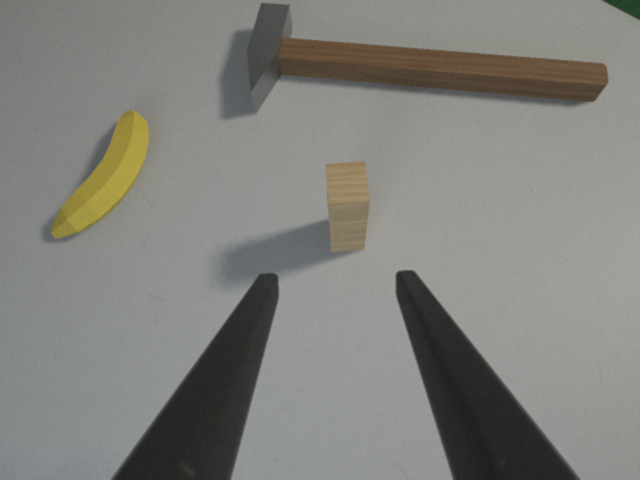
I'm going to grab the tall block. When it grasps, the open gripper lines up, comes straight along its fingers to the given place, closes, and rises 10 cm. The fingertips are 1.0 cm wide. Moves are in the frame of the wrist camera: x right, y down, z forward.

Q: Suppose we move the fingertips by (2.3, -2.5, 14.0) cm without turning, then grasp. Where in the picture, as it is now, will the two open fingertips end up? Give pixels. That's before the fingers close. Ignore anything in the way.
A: (334, 225) and (395, 223)

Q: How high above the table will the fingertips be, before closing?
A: 2.8 cm

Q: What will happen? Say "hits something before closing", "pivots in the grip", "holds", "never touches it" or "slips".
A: hits something before closing
